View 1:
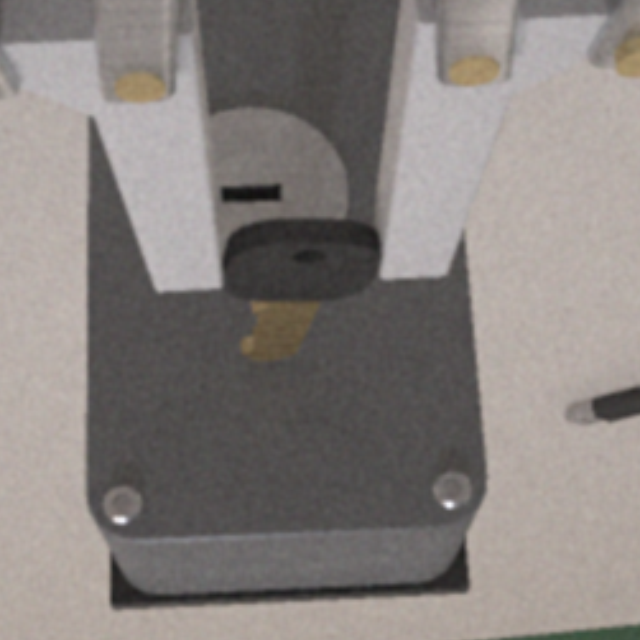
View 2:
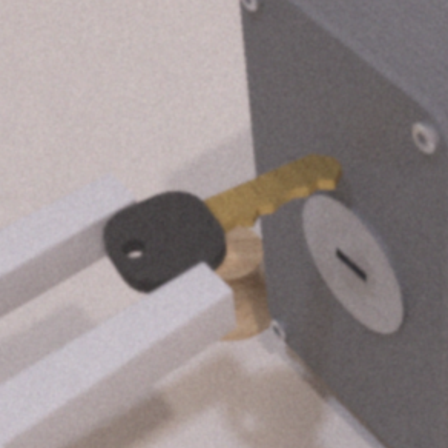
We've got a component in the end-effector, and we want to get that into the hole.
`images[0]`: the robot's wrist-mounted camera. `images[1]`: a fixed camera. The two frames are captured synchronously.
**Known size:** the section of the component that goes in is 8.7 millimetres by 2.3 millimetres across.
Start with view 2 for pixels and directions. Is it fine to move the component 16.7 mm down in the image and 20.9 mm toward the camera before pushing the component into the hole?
No. That move goes the wrong way. Tilt the component's back end 7° down in the image and 5° toward the camera, pivoting on its tip. Shift the component 16.7 mm down in the image and 20.9 mm away from the camera. Then guide it straight in.

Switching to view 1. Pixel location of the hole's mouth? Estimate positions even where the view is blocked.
[251, 193]

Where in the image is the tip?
[263, 353]

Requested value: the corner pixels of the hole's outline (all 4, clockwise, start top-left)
[220, 186], [281, 184], [281, 201], [221, 203]

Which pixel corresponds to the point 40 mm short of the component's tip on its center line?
[307, 244]

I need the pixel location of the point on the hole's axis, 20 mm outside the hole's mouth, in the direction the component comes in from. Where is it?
[247, 132]

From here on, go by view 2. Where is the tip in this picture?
[338, 166]

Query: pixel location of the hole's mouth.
[351, 265]

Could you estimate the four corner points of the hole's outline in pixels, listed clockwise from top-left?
[335, 246], [366, 274], [367, 284], [336, 256]

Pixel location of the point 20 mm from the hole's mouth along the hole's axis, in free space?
[268, 317]

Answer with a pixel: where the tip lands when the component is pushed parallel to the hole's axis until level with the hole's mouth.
[345, 162]

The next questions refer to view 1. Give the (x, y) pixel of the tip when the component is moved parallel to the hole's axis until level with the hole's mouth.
[263, 356]
